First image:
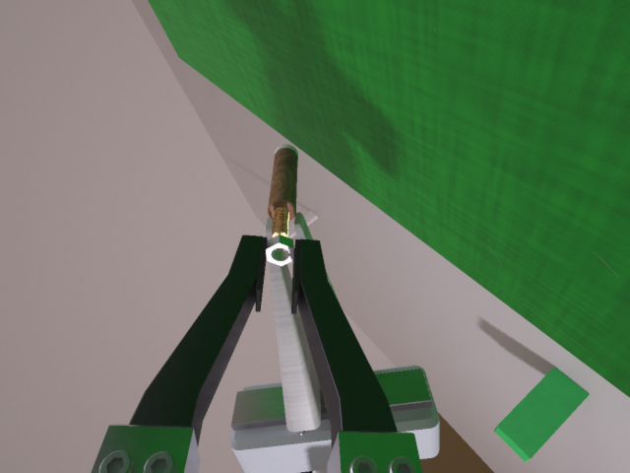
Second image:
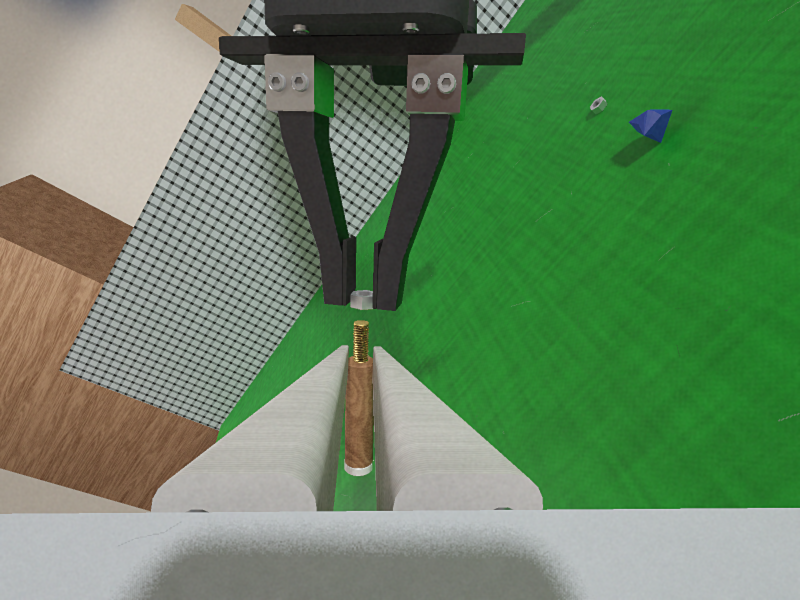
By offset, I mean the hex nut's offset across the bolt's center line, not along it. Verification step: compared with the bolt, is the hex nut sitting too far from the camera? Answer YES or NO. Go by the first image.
NO
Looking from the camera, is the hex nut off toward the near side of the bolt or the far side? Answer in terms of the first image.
Near side
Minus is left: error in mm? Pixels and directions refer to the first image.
0.6 mm
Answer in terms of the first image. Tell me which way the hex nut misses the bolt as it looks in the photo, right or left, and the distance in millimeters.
Right, 0.6 millimeters
